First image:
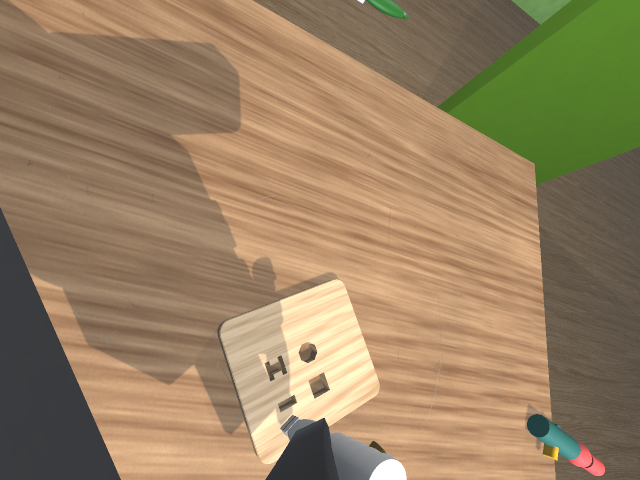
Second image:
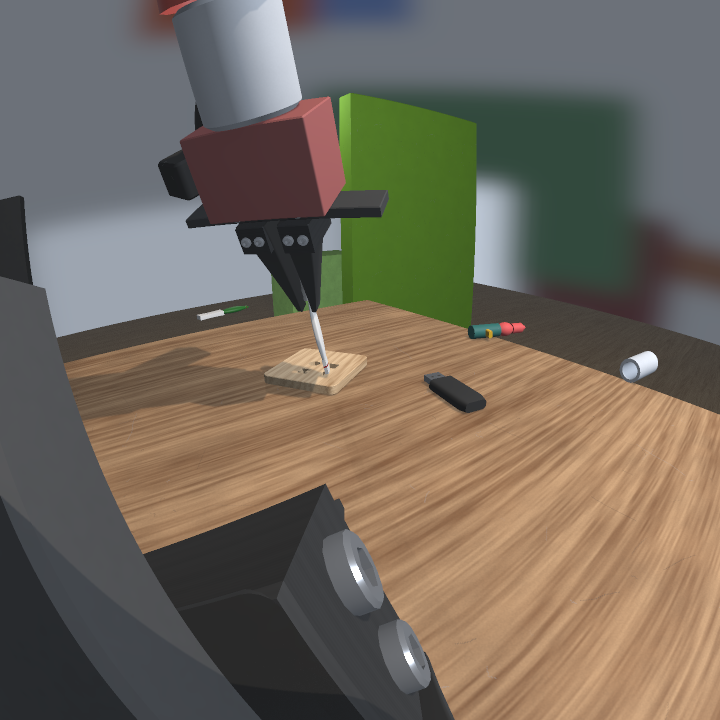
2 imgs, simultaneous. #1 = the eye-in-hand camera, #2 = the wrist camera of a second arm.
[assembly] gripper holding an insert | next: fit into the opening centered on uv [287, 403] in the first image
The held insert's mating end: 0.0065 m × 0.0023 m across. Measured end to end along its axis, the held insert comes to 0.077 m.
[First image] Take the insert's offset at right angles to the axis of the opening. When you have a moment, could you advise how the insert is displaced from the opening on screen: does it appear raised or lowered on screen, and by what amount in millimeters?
Lowered, 6.5 mm
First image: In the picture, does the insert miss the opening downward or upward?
It misses downward in the picture.
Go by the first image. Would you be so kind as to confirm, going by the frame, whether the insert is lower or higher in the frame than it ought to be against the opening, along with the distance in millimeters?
Lower, 6.5 mm
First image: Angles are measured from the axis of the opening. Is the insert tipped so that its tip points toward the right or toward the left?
Its tip points toward the right.
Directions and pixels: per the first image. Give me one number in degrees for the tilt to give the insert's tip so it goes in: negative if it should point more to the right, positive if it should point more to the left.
+7°
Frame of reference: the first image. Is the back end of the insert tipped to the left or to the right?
left
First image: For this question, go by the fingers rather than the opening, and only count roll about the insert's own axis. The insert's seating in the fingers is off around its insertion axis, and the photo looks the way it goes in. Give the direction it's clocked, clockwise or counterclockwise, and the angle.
counterclockwise, 12°
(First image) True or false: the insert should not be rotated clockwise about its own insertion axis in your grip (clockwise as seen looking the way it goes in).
False
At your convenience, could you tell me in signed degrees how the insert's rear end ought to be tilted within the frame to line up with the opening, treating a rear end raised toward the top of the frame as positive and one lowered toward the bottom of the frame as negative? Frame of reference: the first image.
-8°
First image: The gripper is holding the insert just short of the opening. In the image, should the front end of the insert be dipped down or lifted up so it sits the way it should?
up
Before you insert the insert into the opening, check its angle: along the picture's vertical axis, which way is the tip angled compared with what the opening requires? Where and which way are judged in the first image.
Down
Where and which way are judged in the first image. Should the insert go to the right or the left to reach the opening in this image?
The right
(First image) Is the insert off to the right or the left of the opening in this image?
The left
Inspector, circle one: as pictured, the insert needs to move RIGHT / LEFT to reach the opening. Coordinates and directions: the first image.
Right
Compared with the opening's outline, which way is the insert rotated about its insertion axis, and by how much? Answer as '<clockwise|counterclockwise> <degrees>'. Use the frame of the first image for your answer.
counterclockwise 18
